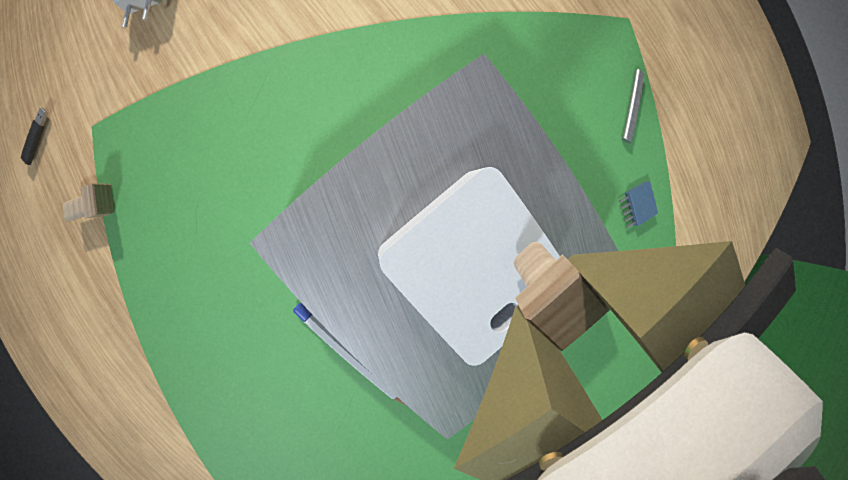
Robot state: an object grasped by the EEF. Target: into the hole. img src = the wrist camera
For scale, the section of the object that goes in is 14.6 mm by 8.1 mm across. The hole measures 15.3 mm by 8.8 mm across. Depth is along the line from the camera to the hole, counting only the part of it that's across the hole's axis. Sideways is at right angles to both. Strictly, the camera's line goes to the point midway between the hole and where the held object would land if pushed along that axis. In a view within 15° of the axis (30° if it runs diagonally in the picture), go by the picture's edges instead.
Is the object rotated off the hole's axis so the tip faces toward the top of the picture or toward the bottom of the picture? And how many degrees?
16.2° up

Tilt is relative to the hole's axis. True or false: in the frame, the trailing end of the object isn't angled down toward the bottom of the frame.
False

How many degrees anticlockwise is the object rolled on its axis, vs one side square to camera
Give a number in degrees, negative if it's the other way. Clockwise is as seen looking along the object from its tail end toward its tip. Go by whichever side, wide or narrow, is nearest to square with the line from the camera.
6.4

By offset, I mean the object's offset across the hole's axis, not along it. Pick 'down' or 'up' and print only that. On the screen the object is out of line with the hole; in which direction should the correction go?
down

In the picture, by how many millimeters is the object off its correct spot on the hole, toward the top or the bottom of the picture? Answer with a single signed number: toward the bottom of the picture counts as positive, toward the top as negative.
-26.8 mm

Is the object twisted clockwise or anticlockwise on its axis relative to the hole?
anticlockwise

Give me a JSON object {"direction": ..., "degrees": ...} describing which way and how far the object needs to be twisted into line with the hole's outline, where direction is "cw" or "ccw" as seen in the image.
{"direction": "cw", "degrees": 7.9}
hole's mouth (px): (505, 317)
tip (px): (528, 256)
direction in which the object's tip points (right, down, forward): [-0.03, -0.36, 0.93]
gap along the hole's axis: 6.9 mm
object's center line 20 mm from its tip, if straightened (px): (553, 265)
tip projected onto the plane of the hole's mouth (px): (521, 254)
